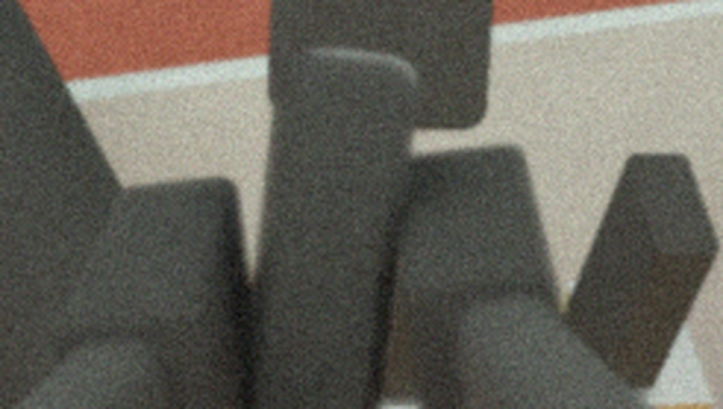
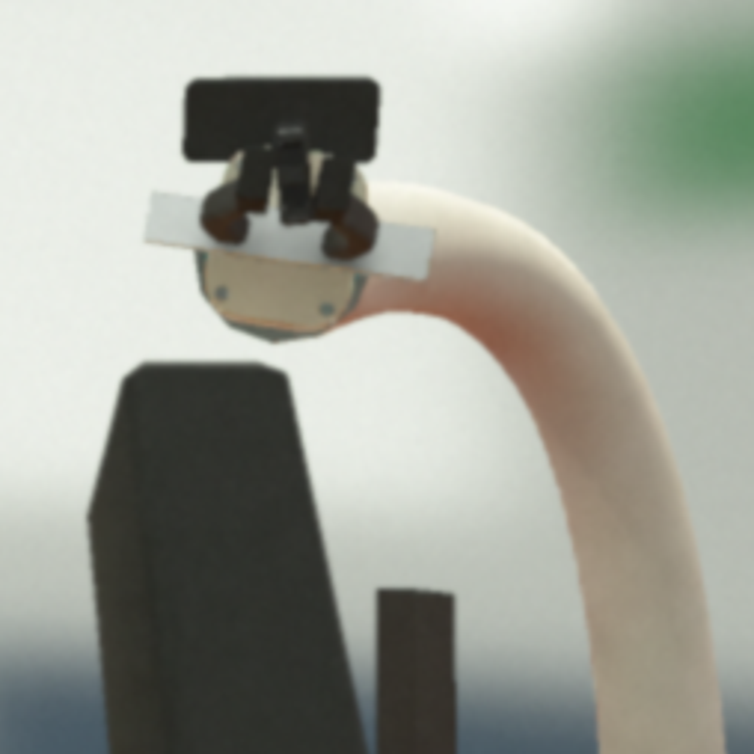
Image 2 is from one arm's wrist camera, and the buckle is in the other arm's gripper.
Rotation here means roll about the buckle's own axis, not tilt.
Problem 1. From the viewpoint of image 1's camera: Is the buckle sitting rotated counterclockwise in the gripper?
No
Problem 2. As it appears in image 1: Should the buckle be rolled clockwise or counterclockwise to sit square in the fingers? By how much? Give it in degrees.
Counterclockwise, 13°
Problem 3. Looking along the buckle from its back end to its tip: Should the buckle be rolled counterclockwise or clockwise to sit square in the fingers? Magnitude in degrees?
Counterclockwise, 13°
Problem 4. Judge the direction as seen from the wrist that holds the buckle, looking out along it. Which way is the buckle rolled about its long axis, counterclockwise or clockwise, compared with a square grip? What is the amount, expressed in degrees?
Clockwise, 13°
